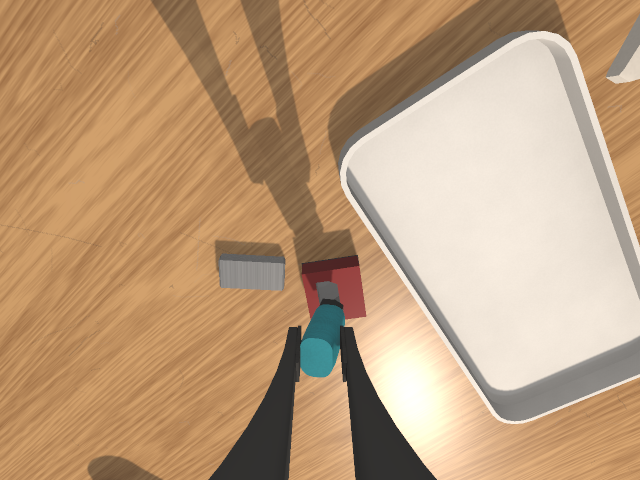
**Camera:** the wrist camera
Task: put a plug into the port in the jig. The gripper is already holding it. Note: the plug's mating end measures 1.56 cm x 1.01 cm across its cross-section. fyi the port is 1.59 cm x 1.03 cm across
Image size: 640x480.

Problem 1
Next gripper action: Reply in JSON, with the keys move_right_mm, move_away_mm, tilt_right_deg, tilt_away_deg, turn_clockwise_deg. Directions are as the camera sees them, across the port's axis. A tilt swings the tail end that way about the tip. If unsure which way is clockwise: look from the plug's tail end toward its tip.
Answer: {"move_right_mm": -1.7, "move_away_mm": -4.4, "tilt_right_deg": 11, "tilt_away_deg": 6, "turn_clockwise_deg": -9}
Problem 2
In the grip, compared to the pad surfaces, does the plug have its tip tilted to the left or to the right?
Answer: Right
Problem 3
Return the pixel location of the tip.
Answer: [333, 314]
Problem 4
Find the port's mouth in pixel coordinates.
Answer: [328, 295]
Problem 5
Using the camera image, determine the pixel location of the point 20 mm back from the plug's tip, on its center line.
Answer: [325, 334]
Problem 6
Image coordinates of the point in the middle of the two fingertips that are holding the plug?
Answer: [320, 334]
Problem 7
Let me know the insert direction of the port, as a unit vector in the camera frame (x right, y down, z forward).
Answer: [0.00, -0.37, 0.93]
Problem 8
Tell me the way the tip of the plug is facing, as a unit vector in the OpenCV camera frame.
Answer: [0.20, -0.28, 0.94]
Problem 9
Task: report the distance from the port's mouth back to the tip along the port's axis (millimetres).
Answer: 10.7 mm
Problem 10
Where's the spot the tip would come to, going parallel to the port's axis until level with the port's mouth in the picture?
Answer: [332, 303]
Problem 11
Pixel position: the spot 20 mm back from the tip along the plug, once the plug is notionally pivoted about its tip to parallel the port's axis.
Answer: [334, 338]
